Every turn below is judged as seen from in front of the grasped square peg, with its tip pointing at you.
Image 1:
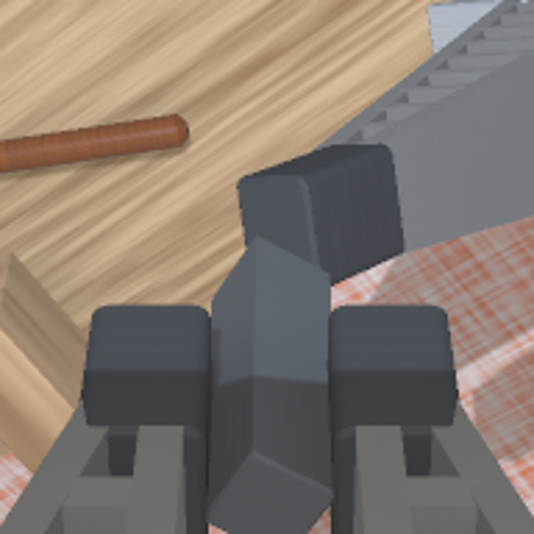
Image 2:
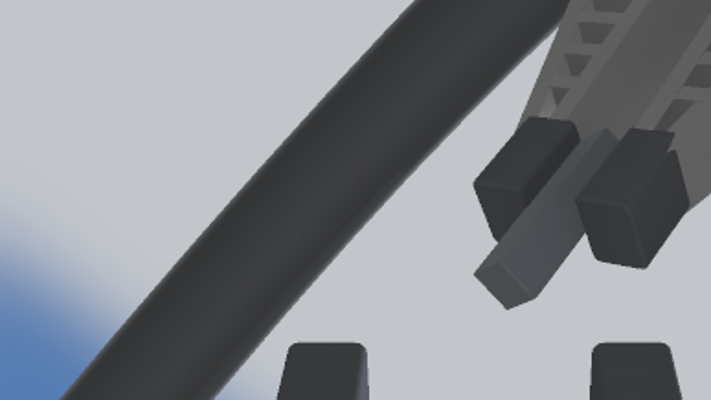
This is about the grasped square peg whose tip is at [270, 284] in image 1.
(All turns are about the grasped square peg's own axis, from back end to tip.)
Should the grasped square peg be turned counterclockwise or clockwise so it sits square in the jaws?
clockwise
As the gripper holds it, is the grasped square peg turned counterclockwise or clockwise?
counterclockwise
